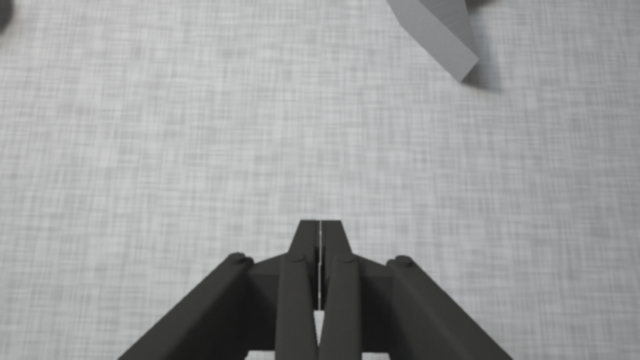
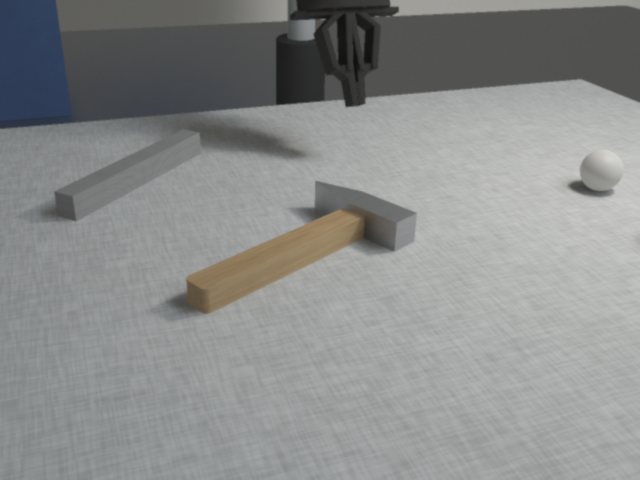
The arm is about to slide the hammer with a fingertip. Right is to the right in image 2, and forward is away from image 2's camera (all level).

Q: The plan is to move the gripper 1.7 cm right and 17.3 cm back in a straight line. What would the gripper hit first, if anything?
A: Nothing
